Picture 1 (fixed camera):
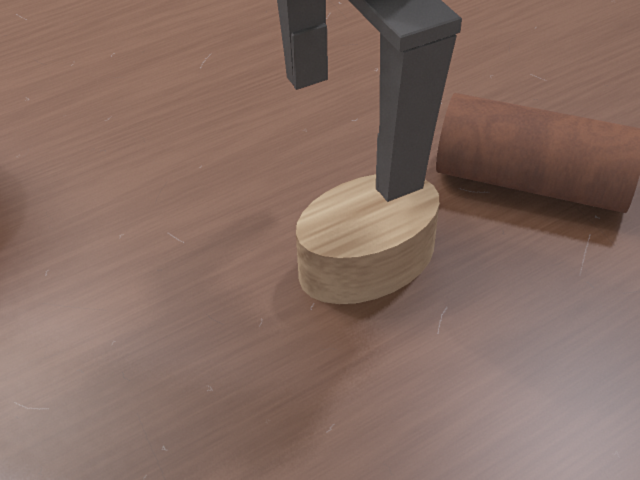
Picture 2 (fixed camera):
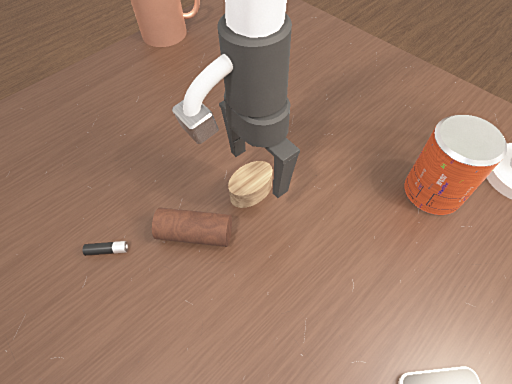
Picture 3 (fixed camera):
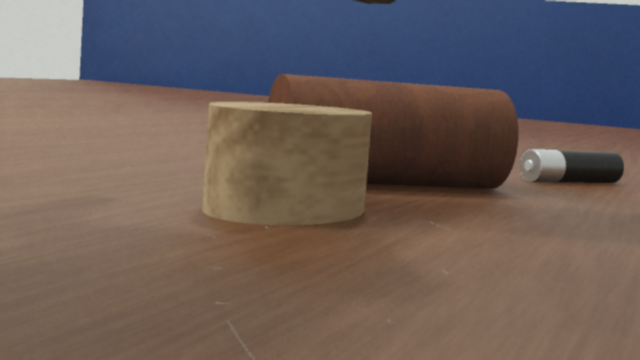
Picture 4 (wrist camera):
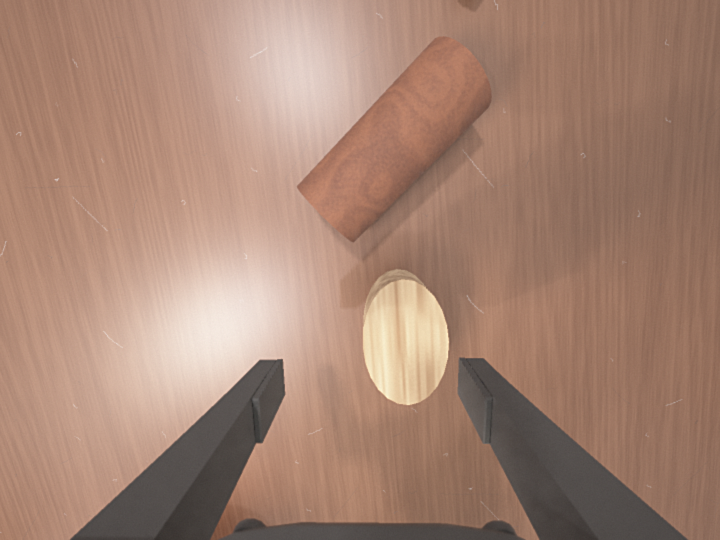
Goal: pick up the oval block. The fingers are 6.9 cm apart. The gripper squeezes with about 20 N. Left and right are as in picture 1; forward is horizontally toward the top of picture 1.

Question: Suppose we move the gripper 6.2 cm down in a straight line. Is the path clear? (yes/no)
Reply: no
